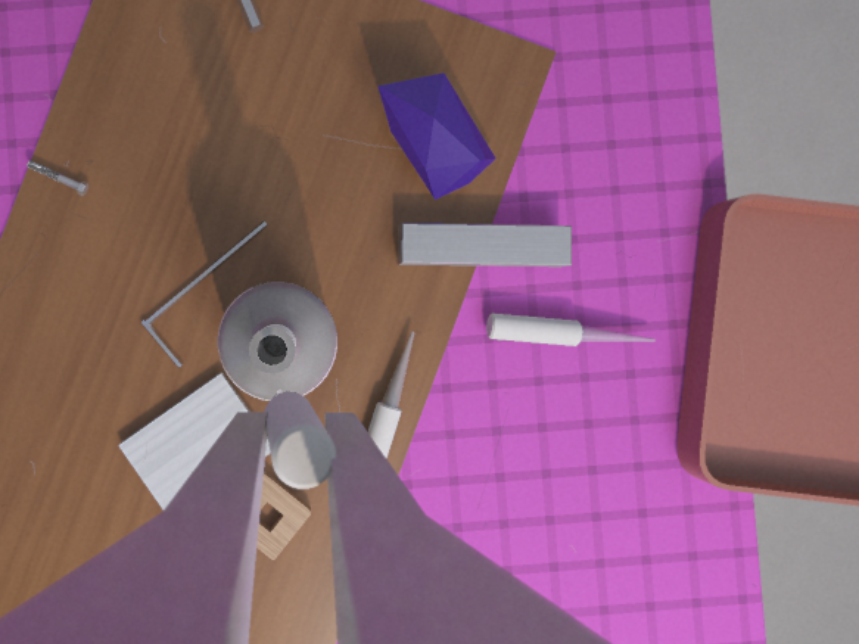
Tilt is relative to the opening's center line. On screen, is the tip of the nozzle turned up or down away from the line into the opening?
up
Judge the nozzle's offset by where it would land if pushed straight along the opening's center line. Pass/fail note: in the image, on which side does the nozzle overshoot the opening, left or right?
Right
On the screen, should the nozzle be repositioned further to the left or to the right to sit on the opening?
It should be repositioned further to the left.
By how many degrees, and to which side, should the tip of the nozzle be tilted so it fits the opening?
5° to the right
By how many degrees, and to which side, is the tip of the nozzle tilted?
5° to the left
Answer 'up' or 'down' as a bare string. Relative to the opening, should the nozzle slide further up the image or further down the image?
up
